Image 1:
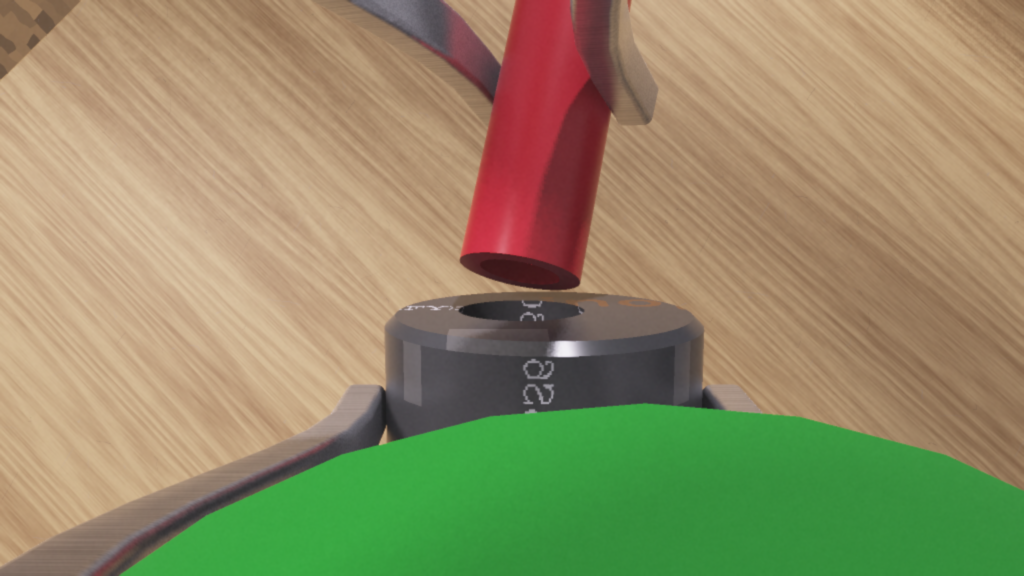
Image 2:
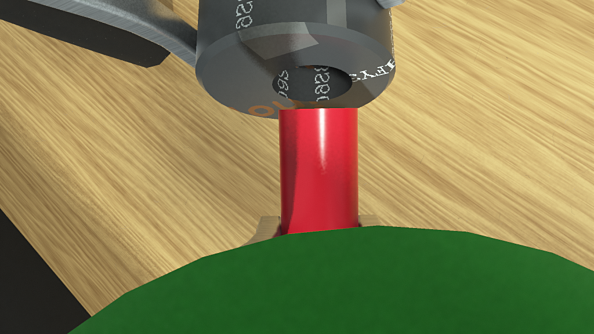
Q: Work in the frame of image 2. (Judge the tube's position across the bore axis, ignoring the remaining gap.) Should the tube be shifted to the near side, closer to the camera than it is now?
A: Yes

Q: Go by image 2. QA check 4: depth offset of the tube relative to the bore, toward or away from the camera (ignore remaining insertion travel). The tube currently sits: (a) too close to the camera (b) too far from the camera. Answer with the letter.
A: b

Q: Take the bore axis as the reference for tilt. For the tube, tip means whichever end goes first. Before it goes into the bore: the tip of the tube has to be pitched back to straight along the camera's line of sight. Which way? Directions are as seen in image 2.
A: Away from the lens

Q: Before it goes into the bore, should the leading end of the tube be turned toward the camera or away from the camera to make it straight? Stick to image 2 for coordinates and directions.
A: away

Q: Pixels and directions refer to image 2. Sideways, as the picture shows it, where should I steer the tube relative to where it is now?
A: Further left
